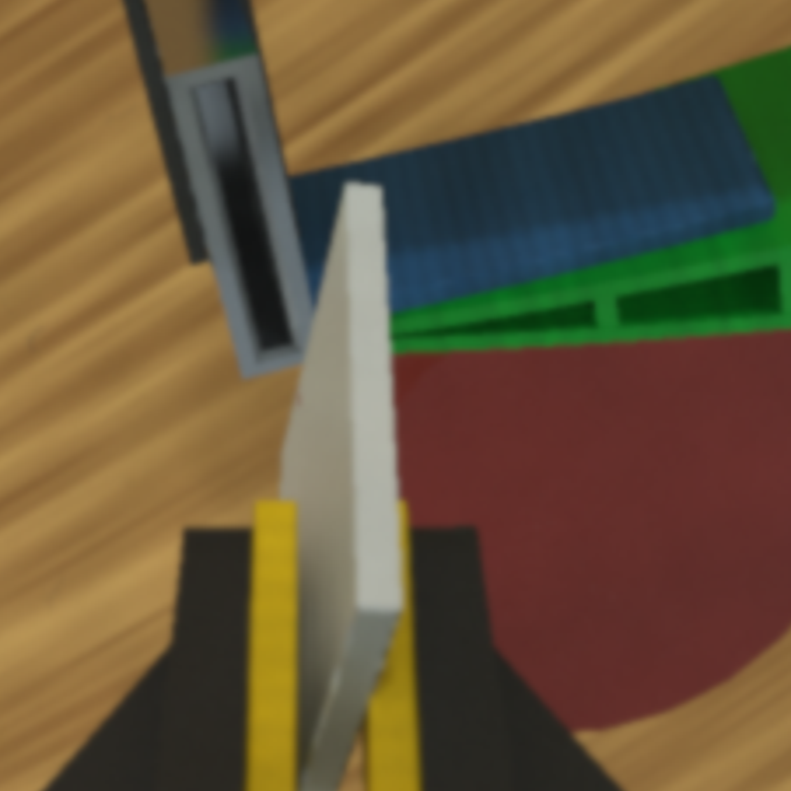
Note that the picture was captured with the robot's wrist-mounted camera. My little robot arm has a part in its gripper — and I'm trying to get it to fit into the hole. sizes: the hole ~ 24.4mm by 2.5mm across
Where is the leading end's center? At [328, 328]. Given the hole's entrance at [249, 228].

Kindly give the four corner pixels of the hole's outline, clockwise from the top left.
[197, 91], [236, 81], [296, 348], [262, 357]

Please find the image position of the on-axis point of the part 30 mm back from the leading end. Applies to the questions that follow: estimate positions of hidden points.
[332, 717]

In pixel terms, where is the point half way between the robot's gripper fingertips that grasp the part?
[329, 549]

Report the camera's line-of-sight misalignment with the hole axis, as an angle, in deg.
41°

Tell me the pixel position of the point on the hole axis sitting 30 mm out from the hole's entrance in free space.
[355, 562]

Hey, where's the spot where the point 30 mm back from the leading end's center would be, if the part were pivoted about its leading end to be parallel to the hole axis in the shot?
[460, 703]

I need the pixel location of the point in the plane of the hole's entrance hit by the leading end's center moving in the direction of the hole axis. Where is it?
[292, 222]

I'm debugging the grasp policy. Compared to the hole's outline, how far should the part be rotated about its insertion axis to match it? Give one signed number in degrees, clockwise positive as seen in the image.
-18°

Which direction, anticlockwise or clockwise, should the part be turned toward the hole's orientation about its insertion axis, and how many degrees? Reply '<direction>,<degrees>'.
anticlockwise,18

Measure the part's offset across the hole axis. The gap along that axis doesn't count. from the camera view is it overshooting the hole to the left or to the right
to the right

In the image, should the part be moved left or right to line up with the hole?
Left

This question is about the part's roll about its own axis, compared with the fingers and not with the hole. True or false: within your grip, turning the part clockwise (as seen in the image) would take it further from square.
True

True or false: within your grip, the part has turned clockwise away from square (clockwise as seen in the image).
True

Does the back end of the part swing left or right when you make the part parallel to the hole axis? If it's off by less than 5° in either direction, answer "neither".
Right

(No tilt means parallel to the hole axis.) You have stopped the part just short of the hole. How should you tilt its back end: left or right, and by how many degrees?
Right, 12°

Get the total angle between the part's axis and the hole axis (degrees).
12°
